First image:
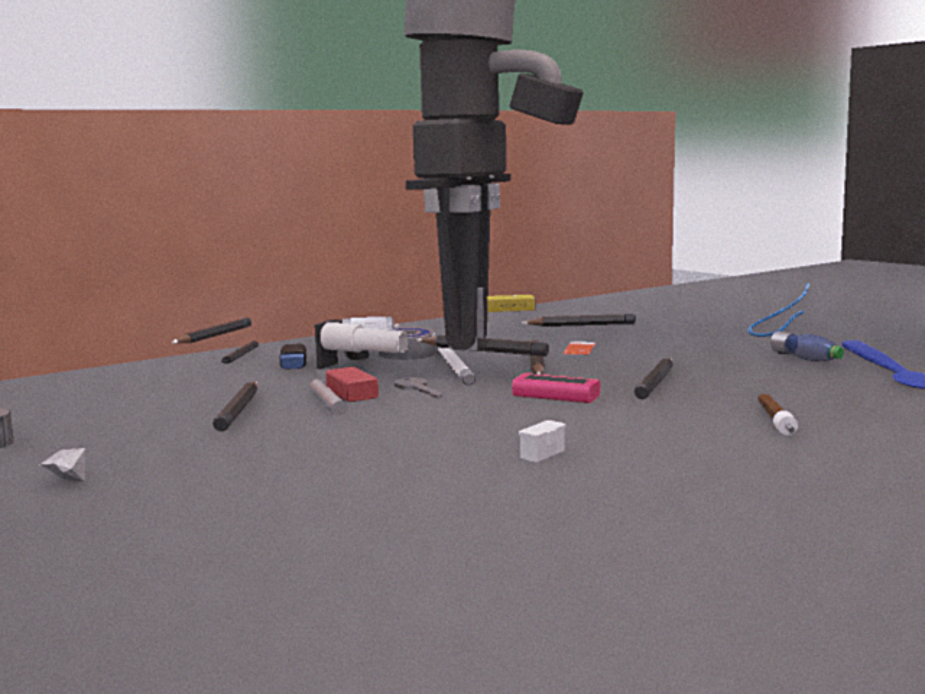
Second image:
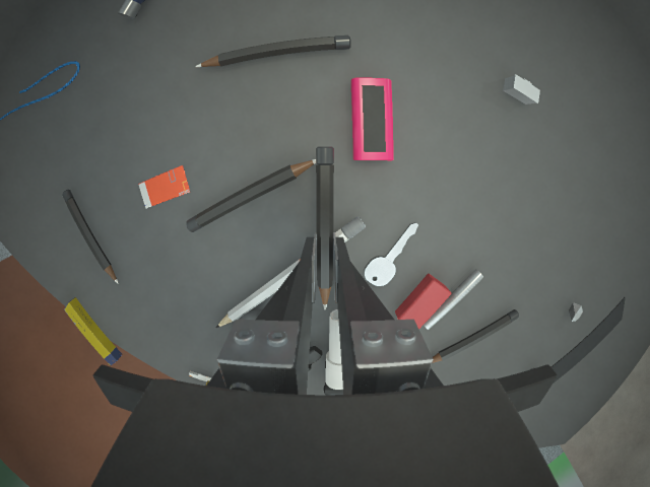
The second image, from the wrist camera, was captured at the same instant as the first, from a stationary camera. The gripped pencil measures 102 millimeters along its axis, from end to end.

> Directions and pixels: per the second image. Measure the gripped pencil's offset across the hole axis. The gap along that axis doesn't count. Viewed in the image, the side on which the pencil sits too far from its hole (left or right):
Left
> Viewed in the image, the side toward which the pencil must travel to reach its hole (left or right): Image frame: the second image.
Right
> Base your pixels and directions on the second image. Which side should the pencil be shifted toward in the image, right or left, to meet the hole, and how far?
Right, 11 mm
